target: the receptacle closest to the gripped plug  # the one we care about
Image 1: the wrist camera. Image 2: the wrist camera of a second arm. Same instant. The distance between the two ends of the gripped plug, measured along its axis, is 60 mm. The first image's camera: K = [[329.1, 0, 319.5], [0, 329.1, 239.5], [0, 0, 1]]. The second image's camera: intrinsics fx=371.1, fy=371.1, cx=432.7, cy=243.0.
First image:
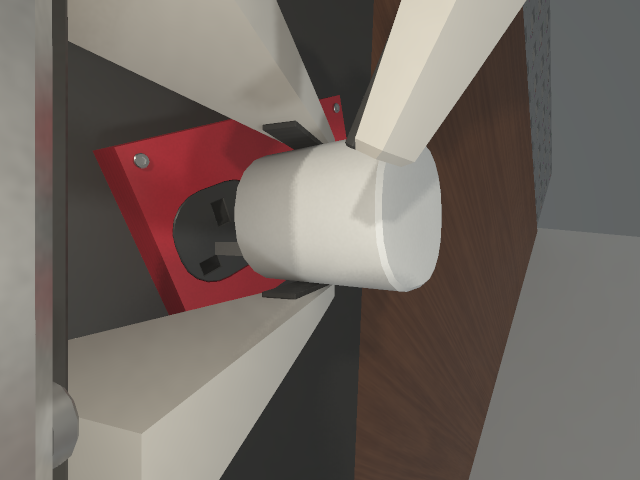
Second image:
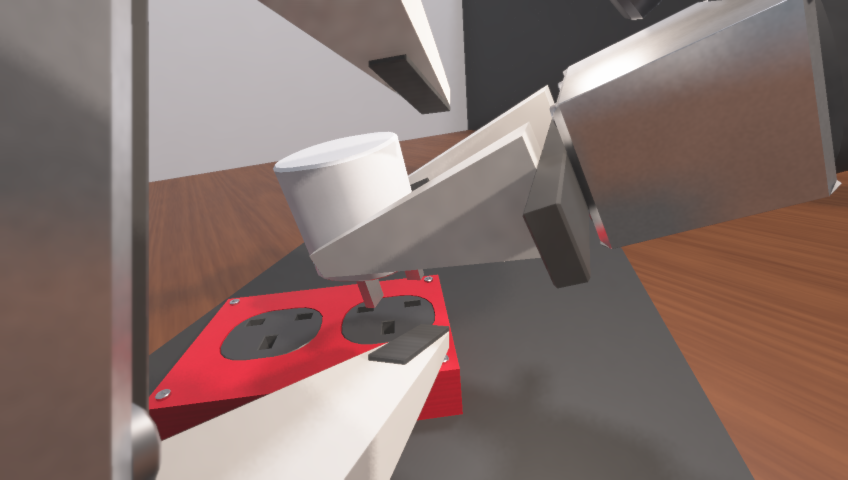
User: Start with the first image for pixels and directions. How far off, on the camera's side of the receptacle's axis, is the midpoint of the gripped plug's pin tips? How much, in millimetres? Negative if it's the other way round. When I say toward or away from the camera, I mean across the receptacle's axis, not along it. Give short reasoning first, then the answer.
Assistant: The first image: leading end at (248, 220), receptacle at (227, 230)
The second image: leading end at (383, 291), receptacle at (388, 317)
Let g be the gap along the axis, d the offset away from the first image's camera, and s the offset downward in the first image
s ≈ -5.1 mm
In the first image it looks 6.2 mm out along the axis: 0.55 g + 0.83 d + 0.03 s = 6.2
In the second image it looks 10.8 mm out along the axis: 0.84 g + 0.33 d + 0.43 s = 10.8
Solving: g = 16.8 mm, d = -3.5 mm
Answer: +3.5
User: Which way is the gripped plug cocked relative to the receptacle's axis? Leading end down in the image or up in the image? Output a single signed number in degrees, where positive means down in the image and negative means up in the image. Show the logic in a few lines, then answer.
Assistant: Leading end at (248, 220)
50 mm back along its center line: (380, 214)
If it were straight, that would be at (369, 238)
The difference has a component of 26.4 px up in the image
At about 3.93 px/mm, that's 26.4 / 3.93 = 6.7 mm
Its back end leans asin(6.7 / 50) = 8° that way, so its leading end points down in the image
Answer: +8
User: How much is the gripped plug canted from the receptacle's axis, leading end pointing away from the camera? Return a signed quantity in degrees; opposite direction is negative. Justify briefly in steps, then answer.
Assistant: If it were straight, the gripped plug would be seen about 37° from end-on
It's seen about 42° from end-on
Its back end leans 42 - 37 = 5° away from the camera, so its leading end points toward the camera
Answer: -5
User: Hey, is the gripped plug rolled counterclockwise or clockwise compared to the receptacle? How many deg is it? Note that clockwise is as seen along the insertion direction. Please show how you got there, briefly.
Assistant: Across its leading end, its midline runs from (248, 253) to (248, 187)
Matched to the receptacle, that would run from (258, 249) to (237, 188)
So it's rolled about 25° clockwise
Answer: clockwise, 25 degrees
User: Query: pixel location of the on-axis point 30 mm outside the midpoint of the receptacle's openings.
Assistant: (278, 240)
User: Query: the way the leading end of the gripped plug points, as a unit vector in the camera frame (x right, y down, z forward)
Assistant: [-0.81, -0.01, 0.58]
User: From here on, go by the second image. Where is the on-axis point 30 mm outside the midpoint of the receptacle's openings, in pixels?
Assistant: (379, 256)
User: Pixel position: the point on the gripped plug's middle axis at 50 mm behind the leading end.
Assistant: (344, 176)
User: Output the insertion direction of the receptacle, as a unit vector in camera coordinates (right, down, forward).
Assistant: [0.08, 0.92, 0.38]
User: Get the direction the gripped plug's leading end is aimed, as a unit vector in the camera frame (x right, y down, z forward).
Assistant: [0.21, 0.87, 0.45]
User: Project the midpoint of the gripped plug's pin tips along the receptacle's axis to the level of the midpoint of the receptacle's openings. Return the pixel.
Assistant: (388, 325)
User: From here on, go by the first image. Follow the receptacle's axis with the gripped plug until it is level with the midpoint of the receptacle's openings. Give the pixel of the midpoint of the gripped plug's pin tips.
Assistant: (221, 216)
